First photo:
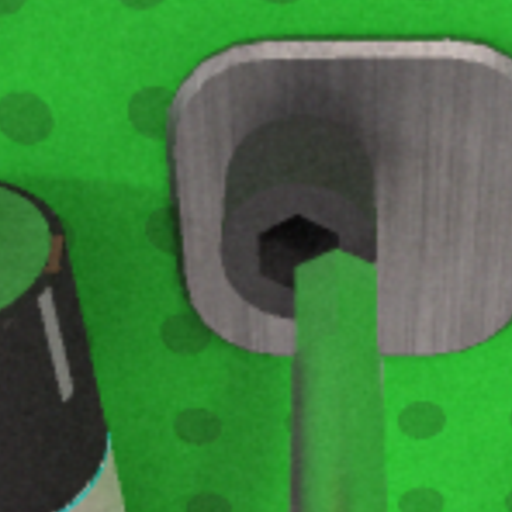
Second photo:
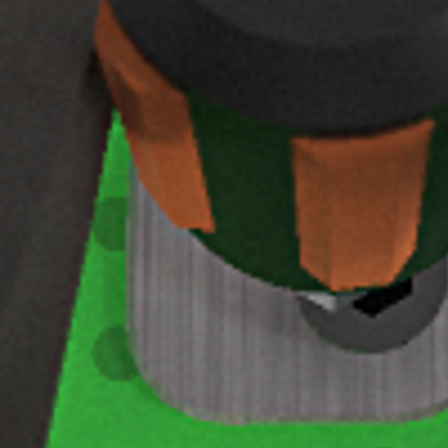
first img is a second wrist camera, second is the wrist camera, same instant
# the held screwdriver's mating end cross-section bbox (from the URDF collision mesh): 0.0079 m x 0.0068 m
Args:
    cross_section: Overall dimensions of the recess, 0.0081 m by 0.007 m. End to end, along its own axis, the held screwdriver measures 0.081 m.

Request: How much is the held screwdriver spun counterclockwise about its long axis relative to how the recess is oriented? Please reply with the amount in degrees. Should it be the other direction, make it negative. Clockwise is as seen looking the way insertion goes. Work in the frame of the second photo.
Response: 0
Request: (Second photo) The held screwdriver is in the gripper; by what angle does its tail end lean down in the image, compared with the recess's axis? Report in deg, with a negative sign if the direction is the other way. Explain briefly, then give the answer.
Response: Leading end at x=333, y=268
50 mm back along its center line: x=331, y=77
If it were straight, that would be at x=339, y=209
The difference has a component of 133.6 px up in the image
At about 16.04 px/mm, that's 133.6 / 16.04 = 8.3 mm
Its tail end leans asin(8.3 / 50) = 10° that way, so its leading end points down in the image
=> -10
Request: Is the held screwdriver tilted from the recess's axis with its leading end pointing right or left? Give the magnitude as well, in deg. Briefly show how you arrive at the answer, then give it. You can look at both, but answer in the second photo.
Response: Leading end at x=333, y=268
50 mm back along its center line: x=331, y=77
If it were straight, that would be at x=339, y=209
The difference has a component of 7.8 px left
At about 16.09 px/mm, that's 7.8 / 16.09 = 0.5 mm
Its tail end leans asin(0.5 / 50) = 1° that way, so its leading end points right
=> 1° right
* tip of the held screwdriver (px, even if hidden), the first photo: x=336, y=279
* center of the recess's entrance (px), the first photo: x=298, y=254
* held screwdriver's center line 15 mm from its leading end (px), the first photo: x=337, y=414
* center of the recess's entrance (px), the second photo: x=371, y=270
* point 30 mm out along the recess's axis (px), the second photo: x=381, y=241
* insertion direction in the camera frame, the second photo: [0.00, 0.24, 0.97]
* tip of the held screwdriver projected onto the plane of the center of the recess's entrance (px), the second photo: x=333, y=271
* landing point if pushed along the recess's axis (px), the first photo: x=336, y=253
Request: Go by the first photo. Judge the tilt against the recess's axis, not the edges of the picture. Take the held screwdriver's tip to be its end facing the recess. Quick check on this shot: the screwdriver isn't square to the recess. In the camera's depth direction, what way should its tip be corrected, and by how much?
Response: Away from the camera, 10°
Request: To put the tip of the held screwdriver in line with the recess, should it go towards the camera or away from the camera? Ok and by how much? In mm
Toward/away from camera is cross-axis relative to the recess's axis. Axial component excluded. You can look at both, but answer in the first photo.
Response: 0.1 mm away
